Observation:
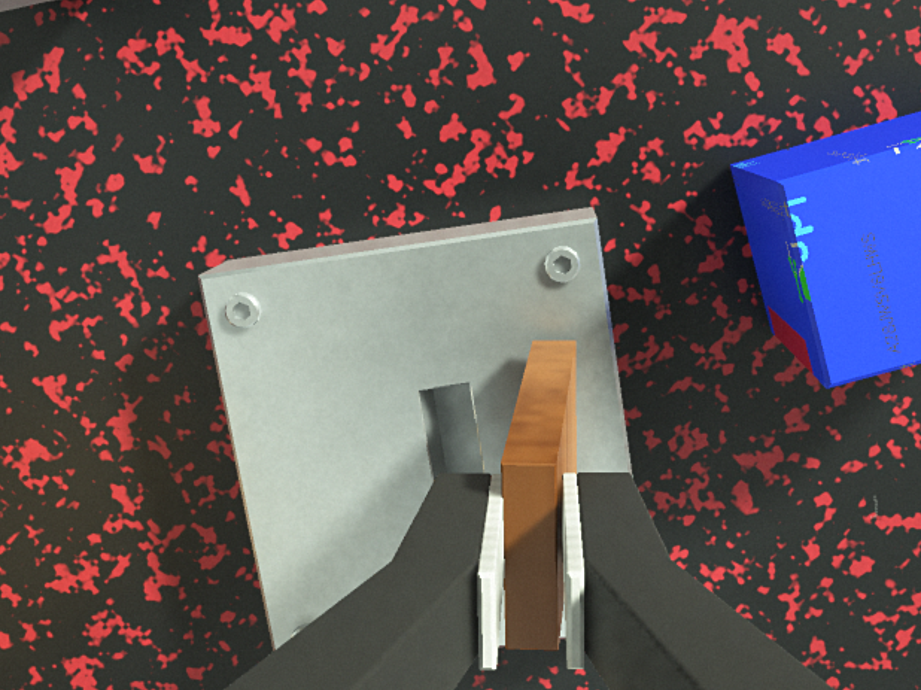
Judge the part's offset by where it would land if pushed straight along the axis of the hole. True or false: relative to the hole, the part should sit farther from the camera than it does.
True
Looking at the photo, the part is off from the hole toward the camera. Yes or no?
Yes
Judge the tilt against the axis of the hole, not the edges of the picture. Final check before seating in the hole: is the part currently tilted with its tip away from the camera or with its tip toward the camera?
It is tilted with its tip 8° toward the camera.
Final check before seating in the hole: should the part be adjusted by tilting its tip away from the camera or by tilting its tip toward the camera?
It should be adjusted by tilting its tip 8° away from the camera.
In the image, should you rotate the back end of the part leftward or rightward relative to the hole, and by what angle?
Rightward, 3°
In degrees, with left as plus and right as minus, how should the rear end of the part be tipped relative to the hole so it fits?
-3°
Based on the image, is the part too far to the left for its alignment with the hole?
No
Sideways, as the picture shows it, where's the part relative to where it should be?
Too far right
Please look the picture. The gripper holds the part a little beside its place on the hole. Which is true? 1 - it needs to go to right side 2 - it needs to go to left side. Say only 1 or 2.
2
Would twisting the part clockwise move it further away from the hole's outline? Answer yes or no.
Yes
